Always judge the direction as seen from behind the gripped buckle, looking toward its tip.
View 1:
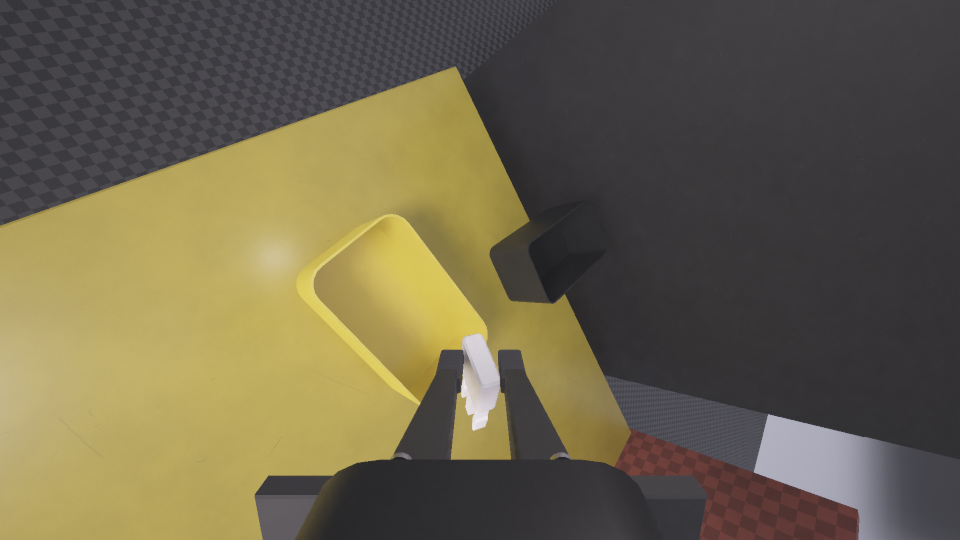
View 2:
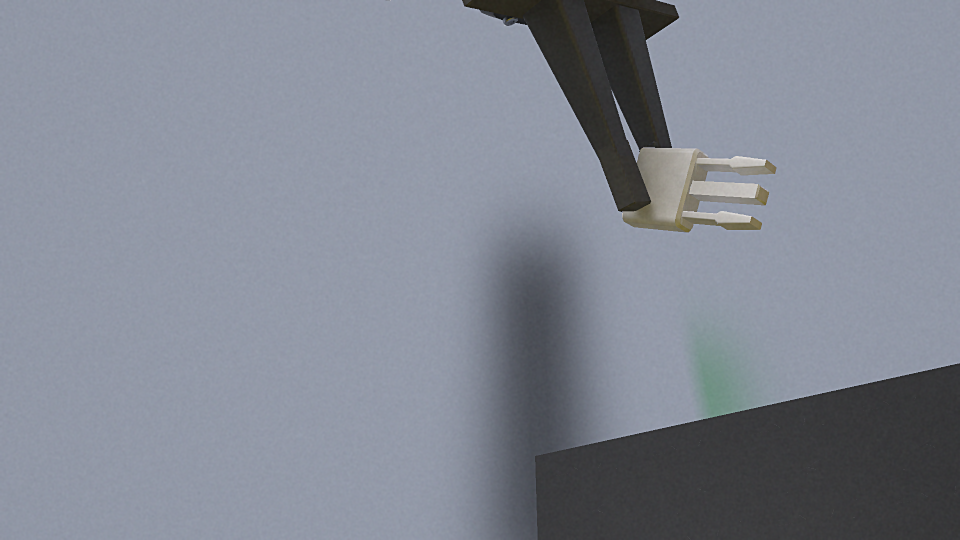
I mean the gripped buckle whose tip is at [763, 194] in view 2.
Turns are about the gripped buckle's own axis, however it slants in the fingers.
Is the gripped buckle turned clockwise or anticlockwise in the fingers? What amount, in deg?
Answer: 20° anticlockwise
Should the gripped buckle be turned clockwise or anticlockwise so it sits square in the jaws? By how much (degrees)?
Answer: 20° clockwise
